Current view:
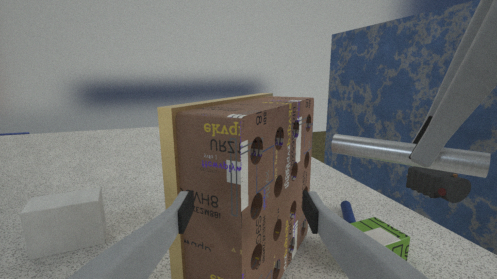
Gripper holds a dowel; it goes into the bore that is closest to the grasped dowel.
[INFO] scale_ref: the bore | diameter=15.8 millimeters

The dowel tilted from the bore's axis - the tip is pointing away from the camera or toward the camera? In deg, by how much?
away, 7.3°

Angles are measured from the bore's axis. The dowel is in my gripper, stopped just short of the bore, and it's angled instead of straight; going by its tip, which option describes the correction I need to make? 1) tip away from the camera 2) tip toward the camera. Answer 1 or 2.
2

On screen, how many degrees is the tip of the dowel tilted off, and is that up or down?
2.1°, up

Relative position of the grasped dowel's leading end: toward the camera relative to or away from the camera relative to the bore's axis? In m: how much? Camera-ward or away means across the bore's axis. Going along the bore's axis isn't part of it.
Unclear from this view: somewhere between 0.0100 m toward and 0.0010 m away. I'd look again from closer, or from another side.

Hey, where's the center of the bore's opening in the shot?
(296, 129)

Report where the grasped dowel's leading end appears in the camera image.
(334, 143)

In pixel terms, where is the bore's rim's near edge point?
(292, 129)

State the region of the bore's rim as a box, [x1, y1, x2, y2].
[292, 119, 299, 140]

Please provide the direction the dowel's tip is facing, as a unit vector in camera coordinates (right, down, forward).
[-0.81, -0.14, 0.57]

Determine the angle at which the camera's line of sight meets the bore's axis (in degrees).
72.1°

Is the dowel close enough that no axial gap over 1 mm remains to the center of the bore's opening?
no

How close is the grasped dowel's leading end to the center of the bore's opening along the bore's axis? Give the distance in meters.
0.0300 m

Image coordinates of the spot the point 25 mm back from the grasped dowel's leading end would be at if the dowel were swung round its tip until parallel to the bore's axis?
(373, 147)

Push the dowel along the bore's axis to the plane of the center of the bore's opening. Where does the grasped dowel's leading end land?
(293, 139)

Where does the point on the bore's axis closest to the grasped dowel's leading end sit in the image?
(336, 133)

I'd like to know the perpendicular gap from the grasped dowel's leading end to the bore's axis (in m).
0.0077 m
